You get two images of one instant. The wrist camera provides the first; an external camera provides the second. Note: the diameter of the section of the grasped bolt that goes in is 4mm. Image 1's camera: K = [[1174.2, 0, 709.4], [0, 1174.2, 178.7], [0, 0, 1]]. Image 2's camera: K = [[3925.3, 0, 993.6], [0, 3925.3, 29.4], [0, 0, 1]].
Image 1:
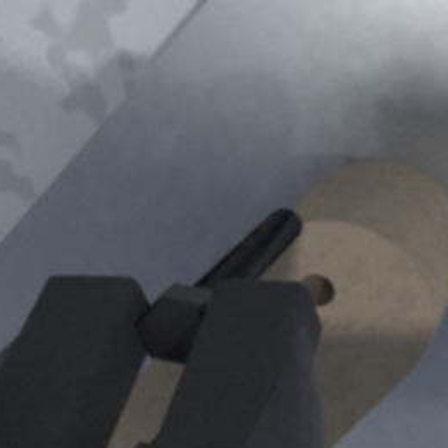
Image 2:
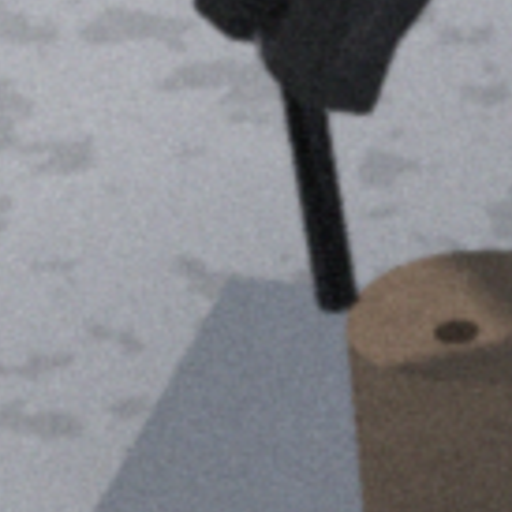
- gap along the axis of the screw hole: 7.5 mm
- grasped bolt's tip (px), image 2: [338, 303]
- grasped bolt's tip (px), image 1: [285, 224]
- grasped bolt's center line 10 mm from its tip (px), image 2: [322, 210]
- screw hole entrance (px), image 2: [456, 332]
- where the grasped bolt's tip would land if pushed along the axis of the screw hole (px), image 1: [307, 199]
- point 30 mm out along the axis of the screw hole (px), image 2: [433, 50]
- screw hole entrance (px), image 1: [316, 290]
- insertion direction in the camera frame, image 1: [0.00, -0.34, 0.94]
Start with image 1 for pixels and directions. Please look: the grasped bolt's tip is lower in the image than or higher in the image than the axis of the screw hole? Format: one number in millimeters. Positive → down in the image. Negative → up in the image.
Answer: -11.7
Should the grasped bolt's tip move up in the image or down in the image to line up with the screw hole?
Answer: down
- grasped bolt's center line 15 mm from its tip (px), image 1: [236, 273]
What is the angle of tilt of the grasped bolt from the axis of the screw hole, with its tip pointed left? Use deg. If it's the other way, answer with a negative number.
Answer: 1
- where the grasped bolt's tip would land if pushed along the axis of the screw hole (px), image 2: [344, 372]
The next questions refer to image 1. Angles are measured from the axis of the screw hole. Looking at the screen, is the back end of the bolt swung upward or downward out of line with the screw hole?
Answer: upward
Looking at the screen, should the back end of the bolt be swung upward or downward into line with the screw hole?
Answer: downward
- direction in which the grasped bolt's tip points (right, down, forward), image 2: [0.06, 0.87, 0.49]
